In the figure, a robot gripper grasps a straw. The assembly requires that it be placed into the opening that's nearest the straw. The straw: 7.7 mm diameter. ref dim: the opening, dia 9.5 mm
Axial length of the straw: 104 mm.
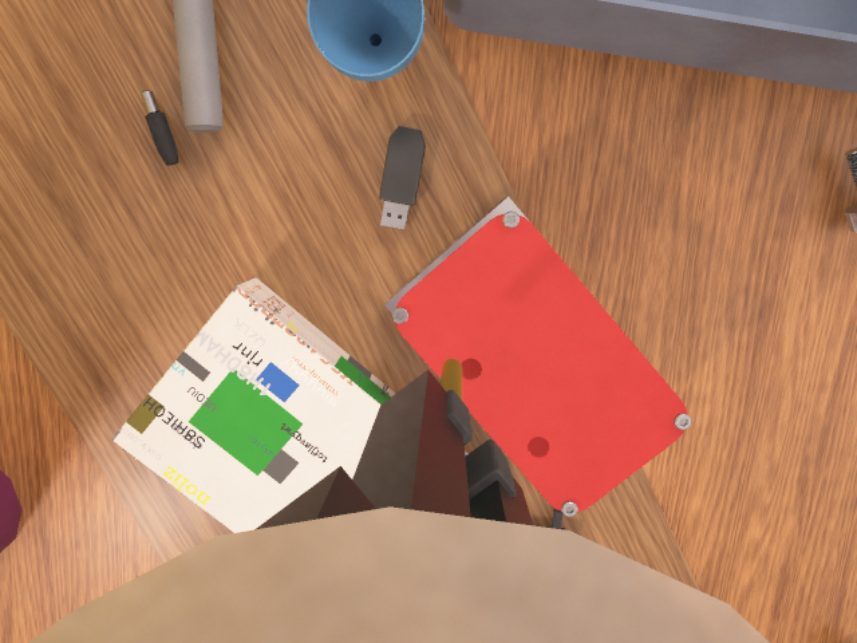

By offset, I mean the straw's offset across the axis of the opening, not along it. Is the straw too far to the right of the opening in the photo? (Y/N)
N

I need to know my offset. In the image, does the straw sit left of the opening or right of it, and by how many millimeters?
Left of it, 7.0 mm

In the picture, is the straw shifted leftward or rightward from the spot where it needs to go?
It's shifted leftward.

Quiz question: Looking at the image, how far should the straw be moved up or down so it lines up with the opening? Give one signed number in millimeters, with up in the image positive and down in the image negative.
-6.5 mm

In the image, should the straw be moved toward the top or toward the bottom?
Bottom
